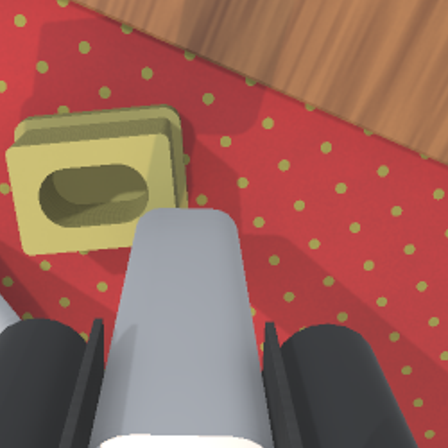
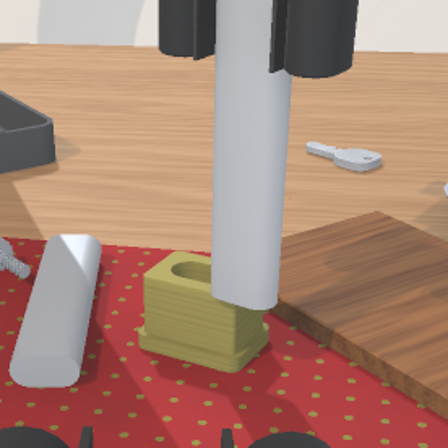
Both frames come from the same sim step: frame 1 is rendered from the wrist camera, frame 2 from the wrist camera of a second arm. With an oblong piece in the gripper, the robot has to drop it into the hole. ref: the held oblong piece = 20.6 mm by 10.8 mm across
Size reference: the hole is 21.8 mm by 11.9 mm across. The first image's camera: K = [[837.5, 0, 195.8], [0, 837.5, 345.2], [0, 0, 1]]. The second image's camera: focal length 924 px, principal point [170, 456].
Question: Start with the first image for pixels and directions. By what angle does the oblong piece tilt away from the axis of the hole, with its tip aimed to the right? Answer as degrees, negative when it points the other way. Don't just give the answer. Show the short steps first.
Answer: Tip at [186, 234]
50 mm back along its center line: [184, 334]
If it were straight, that would be at [184, 334]
The difference has a component of 0.5 px to the left
At about 6.79 px/mm, that's 0.5 / 6.79 = 0.1 mm
Its back end leans asin(0.1 / 50) = 0° that way
Final answer: 0
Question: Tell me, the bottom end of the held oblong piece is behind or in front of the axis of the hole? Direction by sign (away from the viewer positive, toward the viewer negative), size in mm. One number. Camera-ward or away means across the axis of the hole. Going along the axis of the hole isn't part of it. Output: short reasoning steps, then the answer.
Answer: The first image: tip at [186, 234], hole at [93, 196]
The second image: tip at [243, 297], hole at [204, 272]
Let g be the gap along the axis, d the offset away from the first image's camera, and s the offset to the right in the first image
s ≈ 19.5 mm
In the first image it looks -0.6 mm out along the axis: 0.27 g + 0.94 d - 0.2 s = -0.6
In the second image it looks -6.7 mm out along the axis: 0.91 g - 0.3 d - 0.3 s = -6.7
Solving: g = 0.2 mm, d = 3.5 mm
Final answer: 3.5
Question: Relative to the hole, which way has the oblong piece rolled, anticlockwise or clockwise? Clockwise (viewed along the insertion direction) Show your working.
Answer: Across its tip, its midline runs from [136, 233] to [237, 235]
Matched to the hole, that would run from [136, 239] to [237, 230]
So it's rolled about 6° clockwise
Final answer: clockwise
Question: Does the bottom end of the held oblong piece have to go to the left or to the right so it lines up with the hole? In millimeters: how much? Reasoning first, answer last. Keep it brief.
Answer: Tip at [186, 234], hole at [93, 196]
Gap along the axis ≈ 0.2 mm
Pushed straight in, it lands at [186, 234]
Its miss has a component of 98.6 px to the right
Scale that way ≈ 5.04 px/mm
Offset = 98.6 / 5.04 = 19.6 mm
Final answer: 19.6 mm left
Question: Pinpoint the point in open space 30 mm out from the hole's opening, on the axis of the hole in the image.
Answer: [74, 242]
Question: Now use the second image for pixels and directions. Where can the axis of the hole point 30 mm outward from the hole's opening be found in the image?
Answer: [206, 174]
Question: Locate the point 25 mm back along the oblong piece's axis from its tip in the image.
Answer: [247, 213]
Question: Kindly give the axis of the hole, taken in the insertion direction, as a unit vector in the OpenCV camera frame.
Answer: [0.01, 0.81, 0.59]
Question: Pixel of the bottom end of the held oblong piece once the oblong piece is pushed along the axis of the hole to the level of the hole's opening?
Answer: [243, 297]
